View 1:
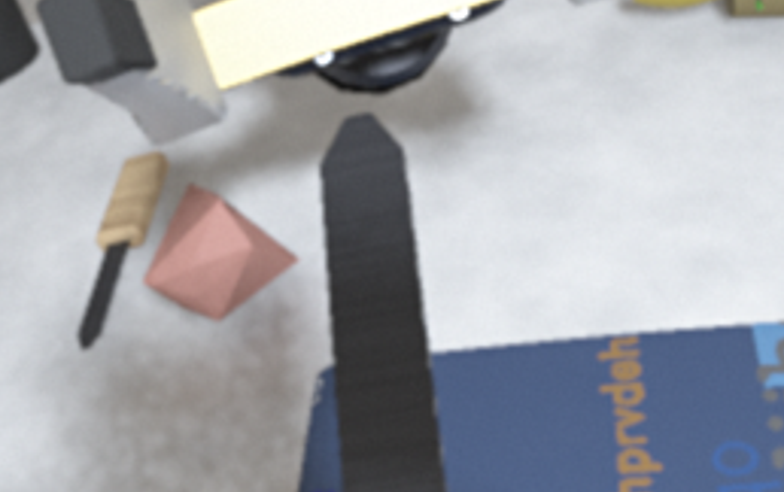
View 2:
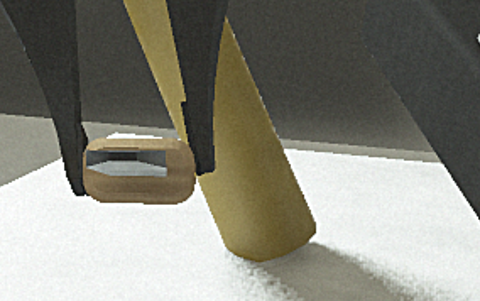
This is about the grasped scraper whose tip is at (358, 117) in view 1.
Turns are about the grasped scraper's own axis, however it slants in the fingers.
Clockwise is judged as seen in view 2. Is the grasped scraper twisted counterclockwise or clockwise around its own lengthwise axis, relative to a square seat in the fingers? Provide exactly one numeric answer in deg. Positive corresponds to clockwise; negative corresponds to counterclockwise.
10
